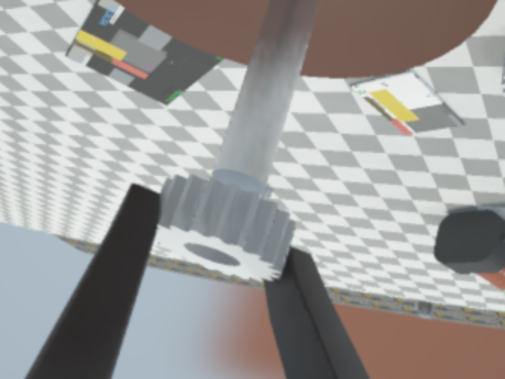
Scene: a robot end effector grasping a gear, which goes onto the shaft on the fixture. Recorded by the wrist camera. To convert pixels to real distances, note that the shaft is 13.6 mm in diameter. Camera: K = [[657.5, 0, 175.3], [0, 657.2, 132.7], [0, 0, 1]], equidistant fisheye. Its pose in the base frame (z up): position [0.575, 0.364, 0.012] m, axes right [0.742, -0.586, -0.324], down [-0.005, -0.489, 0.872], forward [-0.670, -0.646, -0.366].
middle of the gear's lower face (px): [229, 206]
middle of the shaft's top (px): [238, 181]
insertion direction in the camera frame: [0.32, -0.87, 0.37]
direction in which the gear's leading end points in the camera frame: [0.34, -0.86, 0.37]
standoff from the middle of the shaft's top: 7.2 mm
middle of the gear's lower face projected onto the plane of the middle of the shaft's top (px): [238, 179]

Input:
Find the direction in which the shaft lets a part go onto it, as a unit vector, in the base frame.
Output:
[0.00, 0.00, -1.00]

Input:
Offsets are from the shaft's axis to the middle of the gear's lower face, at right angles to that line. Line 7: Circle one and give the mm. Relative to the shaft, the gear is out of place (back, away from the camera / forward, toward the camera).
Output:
Forward, toward the camera, 1.8 mm

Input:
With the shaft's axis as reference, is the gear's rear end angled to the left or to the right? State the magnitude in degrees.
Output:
left, 1°

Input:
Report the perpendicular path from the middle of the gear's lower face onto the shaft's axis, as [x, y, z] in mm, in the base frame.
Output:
[-1.0, -1.6, 0.0]

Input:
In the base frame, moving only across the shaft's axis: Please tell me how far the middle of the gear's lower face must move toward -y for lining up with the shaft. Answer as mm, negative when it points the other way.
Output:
+1.6
